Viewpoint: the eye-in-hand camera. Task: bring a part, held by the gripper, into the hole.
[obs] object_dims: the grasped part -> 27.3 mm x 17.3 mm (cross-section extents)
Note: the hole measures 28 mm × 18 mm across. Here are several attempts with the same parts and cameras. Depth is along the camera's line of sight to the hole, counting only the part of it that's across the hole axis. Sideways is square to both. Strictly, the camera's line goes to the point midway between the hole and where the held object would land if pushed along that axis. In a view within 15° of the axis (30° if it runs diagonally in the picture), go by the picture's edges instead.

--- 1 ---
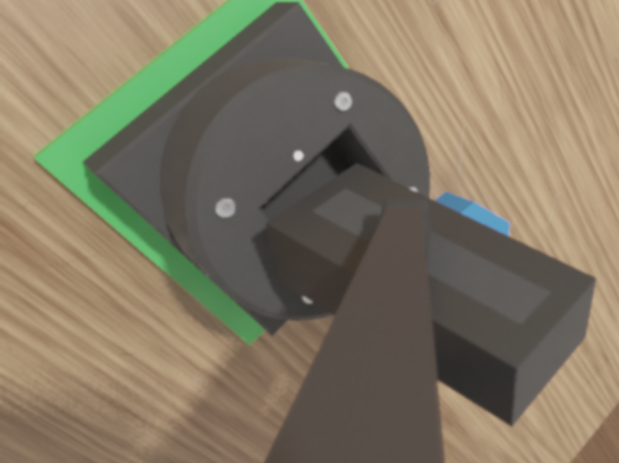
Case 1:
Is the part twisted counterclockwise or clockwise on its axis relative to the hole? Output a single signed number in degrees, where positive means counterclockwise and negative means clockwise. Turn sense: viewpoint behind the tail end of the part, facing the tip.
-20

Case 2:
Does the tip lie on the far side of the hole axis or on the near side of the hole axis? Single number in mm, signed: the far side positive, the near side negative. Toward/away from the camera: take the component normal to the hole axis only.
-2.7

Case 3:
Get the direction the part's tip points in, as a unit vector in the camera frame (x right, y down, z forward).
[-0.80, -0.41, 0.44]

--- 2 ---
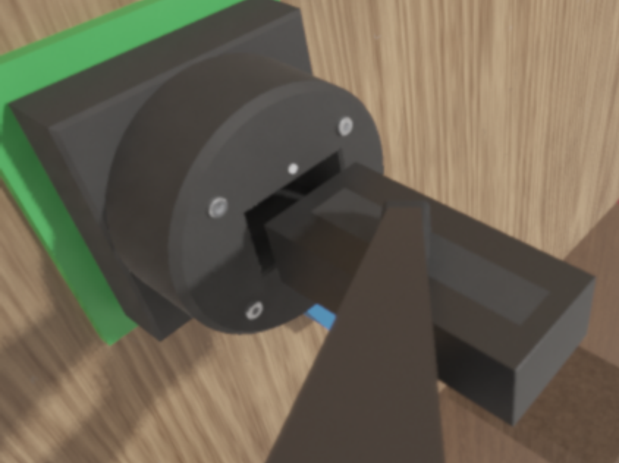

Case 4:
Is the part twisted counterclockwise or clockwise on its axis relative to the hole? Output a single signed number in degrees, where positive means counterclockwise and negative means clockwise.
0

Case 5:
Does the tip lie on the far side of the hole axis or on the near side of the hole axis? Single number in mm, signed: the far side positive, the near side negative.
0.0

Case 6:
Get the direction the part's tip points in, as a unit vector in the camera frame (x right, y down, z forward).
[-0.80, -0.41, 0.44]

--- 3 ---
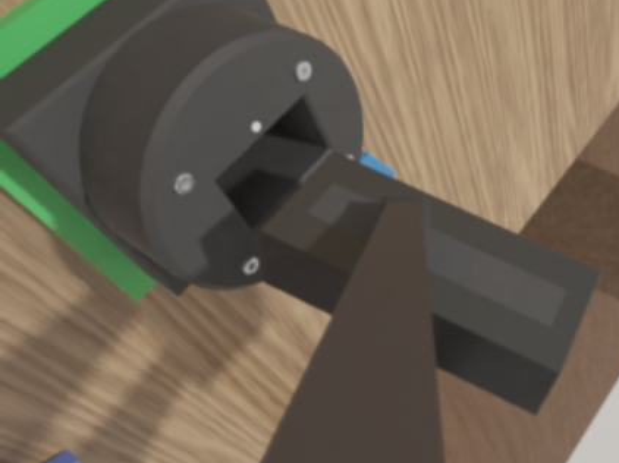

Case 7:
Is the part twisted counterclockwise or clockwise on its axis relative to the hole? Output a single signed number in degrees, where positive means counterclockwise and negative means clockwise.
-15

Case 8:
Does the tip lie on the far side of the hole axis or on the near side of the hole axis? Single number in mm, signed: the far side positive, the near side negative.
-3.3

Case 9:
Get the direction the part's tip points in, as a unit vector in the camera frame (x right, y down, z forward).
[-0.90, -0.42, 0.13]

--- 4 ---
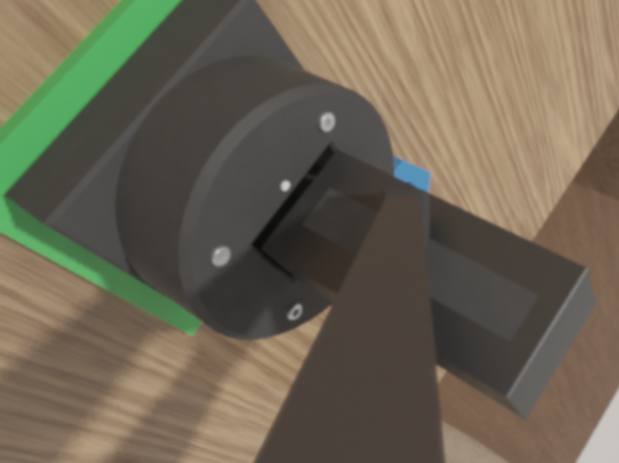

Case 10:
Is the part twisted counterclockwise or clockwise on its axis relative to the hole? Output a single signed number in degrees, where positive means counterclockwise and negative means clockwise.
0

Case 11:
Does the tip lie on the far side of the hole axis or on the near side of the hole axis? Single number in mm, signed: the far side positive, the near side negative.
-0.1

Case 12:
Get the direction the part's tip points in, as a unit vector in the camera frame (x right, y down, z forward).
[-0.80, -0.41, 0.44]
